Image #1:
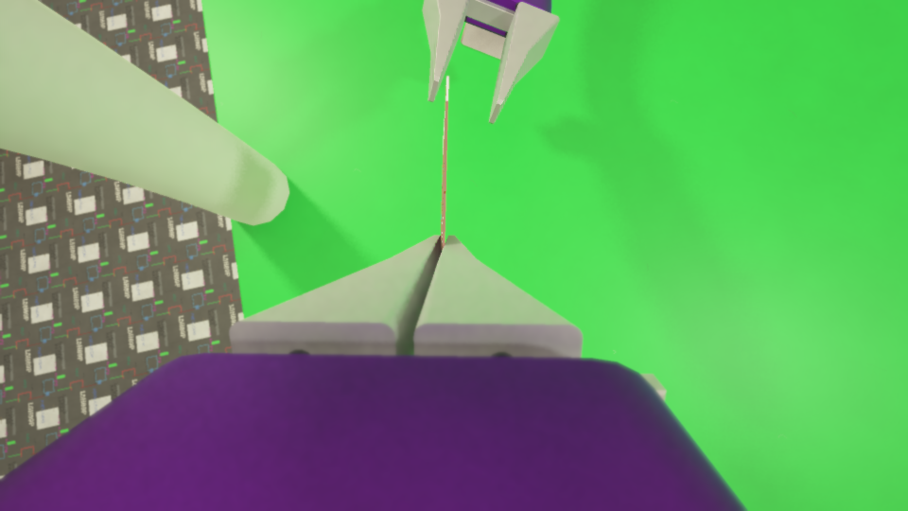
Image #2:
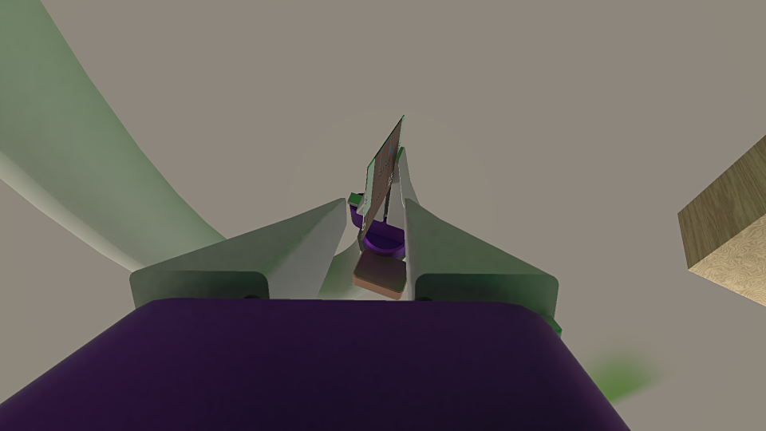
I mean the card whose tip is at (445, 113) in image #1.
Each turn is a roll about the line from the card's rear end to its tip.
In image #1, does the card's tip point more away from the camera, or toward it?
Away
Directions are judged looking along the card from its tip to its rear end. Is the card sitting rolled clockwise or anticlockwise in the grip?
Anticlockwise
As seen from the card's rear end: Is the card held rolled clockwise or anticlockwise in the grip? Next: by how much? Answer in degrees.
Clockwise, 5.5°
